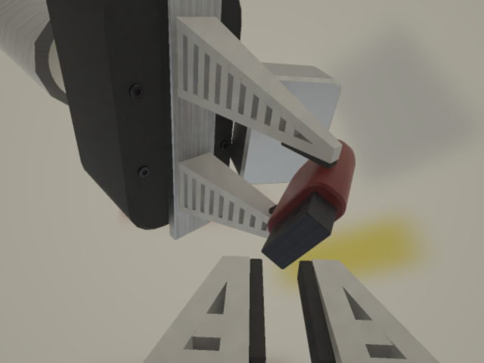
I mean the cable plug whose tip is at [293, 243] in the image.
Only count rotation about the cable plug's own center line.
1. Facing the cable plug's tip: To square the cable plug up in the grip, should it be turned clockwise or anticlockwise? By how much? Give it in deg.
anticlockwise, 28°
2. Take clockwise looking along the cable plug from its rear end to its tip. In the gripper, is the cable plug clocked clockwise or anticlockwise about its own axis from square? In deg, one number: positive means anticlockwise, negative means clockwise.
28
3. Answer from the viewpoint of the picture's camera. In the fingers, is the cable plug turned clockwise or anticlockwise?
clockwise
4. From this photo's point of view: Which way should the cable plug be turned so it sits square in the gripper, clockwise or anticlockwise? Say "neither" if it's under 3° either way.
anticlockwise
